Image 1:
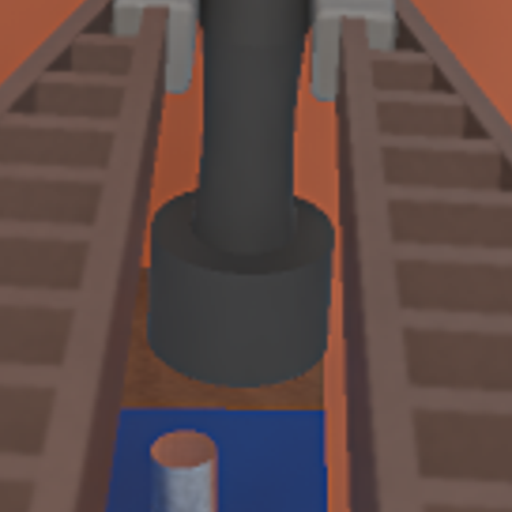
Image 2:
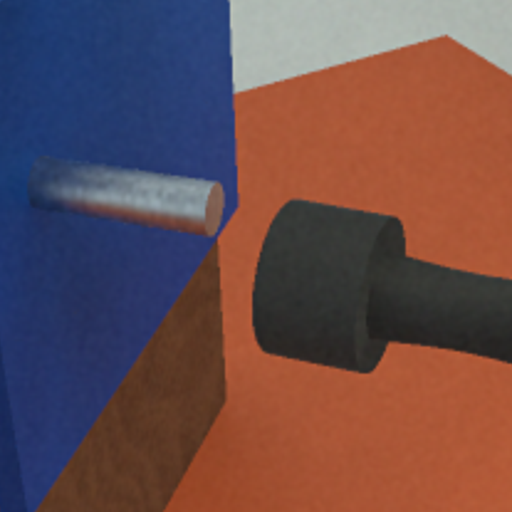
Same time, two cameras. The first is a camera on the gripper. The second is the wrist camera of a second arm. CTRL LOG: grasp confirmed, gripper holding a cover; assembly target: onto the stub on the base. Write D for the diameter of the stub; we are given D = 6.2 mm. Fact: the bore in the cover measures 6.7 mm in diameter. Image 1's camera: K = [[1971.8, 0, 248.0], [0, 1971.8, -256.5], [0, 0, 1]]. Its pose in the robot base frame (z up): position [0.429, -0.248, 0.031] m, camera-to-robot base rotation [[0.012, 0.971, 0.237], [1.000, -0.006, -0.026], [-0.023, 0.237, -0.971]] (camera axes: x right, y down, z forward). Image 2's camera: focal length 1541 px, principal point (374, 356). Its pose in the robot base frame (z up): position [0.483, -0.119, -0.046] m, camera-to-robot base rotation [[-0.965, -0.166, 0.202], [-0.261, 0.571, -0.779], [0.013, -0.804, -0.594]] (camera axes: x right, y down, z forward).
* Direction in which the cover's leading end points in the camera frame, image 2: [-0.95, -0.19, 0.25]
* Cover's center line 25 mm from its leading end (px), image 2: (499, 318)
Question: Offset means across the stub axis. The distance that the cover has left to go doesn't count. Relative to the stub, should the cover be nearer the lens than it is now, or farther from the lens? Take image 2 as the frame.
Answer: Farther
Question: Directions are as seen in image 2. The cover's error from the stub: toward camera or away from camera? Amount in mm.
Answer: Toward camera, 2.0 mm.
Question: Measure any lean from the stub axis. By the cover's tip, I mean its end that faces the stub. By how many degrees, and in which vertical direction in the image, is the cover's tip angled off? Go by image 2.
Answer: 1.6° up
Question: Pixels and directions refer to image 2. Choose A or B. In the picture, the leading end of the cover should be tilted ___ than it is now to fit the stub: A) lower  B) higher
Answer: A
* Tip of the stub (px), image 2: (214, 209)
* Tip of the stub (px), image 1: (183, 449)
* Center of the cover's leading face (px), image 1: (237, 338)
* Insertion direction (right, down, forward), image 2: [-0.97, -0.17, 0.20]
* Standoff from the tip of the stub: 9.5 mm
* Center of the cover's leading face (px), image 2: (281, 276)
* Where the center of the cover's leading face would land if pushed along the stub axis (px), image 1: (238, 425)
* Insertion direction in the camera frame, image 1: [0.01, 0.97, 0.24]
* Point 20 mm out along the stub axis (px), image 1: (179, 259)
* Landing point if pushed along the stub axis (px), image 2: (200, 263)
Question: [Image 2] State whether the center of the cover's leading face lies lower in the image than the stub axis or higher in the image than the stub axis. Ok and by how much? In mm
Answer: Lower, 6.2 mm
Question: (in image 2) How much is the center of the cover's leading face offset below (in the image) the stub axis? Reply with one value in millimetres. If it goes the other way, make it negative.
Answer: +6.2
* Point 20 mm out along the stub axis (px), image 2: (385, 235)
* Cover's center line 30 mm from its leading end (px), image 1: (253, 48)
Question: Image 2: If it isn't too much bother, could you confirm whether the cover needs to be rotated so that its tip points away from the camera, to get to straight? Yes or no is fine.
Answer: No
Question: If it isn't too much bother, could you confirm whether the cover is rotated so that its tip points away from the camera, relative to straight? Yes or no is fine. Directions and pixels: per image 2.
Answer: Yes
